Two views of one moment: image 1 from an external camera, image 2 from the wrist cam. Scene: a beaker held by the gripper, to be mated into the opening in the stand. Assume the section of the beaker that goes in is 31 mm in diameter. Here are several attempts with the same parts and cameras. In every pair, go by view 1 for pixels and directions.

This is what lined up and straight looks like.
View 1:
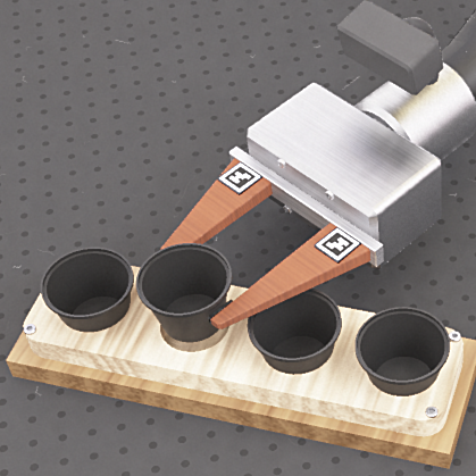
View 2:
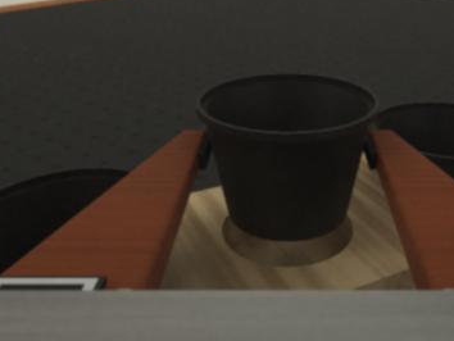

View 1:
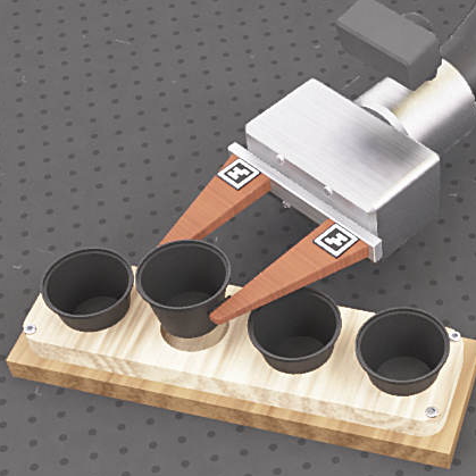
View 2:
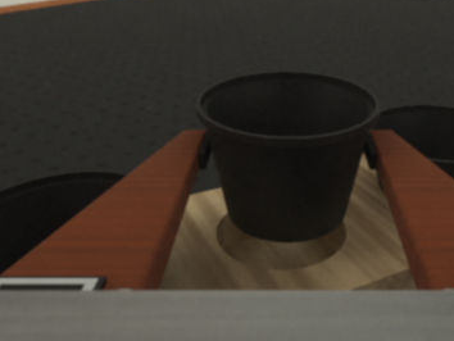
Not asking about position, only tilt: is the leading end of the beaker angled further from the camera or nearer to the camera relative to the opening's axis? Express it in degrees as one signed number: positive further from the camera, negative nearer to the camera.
-2
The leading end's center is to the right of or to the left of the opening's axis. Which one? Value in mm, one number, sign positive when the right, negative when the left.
-0.6
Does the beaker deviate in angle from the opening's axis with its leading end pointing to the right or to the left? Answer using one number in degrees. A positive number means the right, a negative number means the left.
-1
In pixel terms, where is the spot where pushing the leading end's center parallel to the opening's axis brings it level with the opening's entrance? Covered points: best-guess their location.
(193, 323)

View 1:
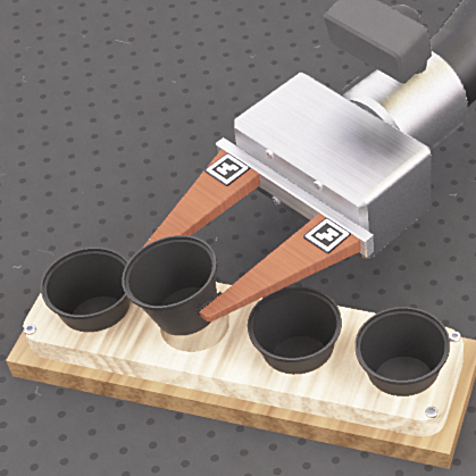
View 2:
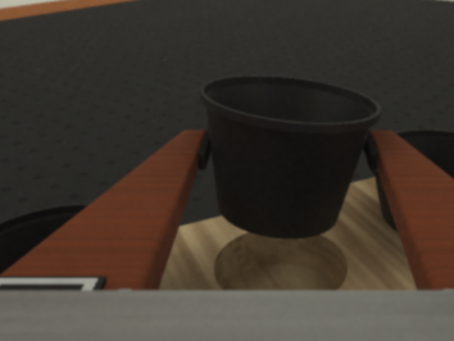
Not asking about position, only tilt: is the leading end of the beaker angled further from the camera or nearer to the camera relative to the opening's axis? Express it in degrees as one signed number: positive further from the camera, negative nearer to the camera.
-3
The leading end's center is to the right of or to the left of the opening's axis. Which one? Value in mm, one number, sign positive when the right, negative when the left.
-2.0
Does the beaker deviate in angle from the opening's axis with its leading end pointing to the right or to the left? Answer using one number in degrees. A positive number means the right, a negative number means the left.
7
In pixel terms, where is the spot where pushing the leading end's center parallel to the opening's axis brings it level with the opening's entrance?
(191, 328)
